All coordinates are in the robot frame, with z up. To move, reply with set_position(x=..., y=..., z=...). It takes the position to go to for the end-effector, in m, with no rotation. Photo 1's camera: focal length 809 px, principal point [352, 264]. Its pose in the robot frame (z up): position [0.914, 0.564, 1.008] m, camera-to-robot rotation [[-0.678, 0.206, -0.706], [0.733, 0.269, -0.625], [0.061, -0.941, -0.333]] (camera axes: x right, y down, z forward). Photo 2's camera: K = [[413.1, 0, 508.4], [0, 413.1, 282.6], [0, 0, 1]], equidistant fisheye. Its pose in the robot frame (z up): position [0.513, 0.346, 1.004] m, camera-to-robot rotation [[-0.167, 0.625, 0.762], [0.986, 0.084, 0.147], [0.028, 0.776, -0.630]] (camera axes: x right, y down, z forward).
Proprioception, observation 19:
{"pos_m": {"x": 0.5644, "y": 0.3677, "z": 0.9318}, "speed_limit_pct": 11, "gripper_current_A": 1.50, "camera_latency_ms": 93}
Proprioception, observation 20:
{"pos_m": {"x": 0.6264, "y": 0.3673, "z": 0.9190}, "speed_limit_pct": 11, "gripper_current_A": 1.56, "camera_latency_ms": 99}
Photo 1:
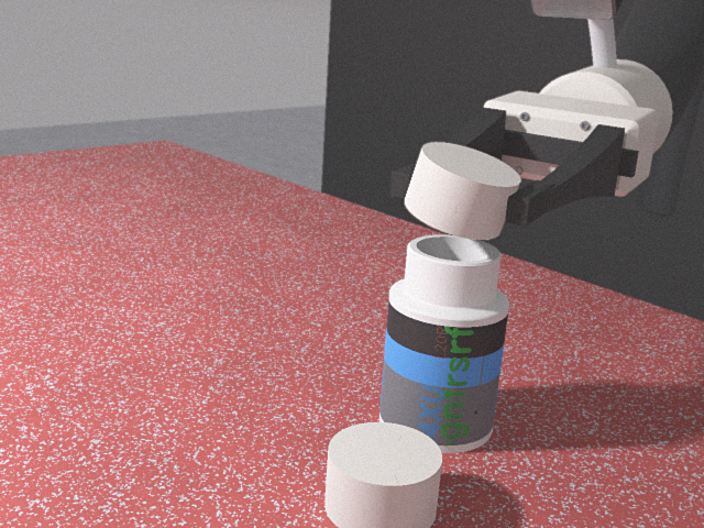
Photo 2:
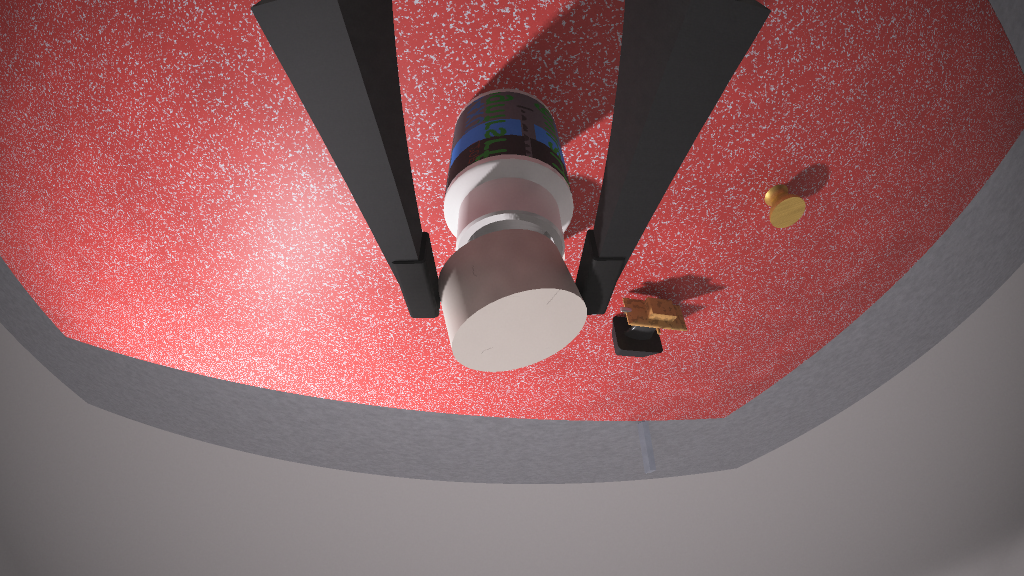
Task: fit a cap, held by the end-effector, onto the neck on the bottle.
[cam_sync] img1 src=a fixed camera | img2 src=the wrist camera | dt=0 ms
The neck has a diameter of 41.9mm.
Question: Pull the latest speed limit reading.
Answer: 11%
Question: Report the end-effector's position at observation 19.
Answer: {"x": 0.5644, "y": 0.3677, "z": 0.9318}
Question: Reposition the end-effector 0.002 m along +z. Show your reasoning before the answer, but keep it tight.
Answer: Now at {"x": 0.6264, "y": 0.3673, "z": 0.9190}
Move by {"x": 0.0000, "y": 0.0000, "z": 0.0020}
x: 0.6264 + 0.0000 = 0.6264
y: 0.3673 + 0.0000 = 0.3673
z: 0.9190 + 0.0020 = 0.9210
So: set_position(x=0.6264, y=0.3673, z=0.9210)
